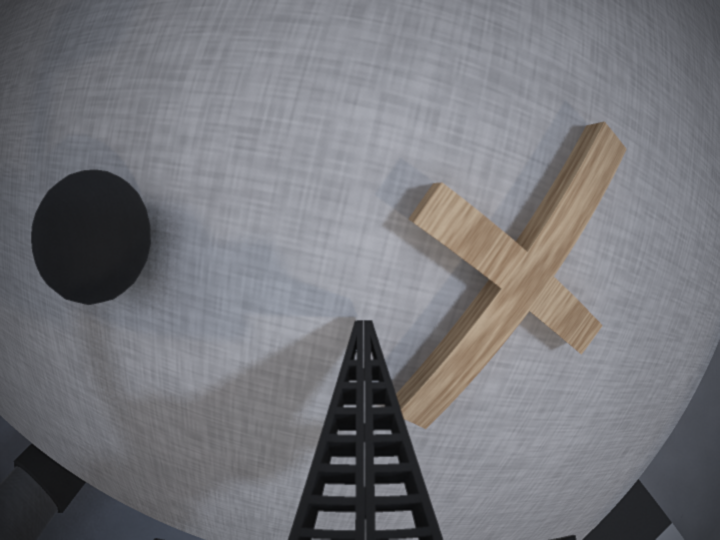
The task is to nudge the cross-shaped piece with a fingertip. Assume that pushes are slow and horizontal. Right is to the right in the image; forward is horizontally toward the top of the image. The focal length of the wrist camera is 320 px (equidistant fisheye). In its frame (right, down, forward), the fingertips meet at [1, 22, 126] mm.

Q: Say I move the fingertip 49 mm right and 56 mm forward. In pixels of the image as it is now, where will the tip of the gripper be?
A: [491, 185]

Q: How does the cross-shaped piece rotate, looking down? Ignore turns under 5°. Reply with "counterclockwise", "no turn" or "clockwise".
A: clockwise

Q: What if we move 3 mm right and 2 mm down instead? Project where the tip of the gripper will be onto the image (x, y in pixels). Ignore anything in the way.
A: [371, 324]

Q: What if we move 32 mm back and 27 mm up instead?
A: [363, 431]
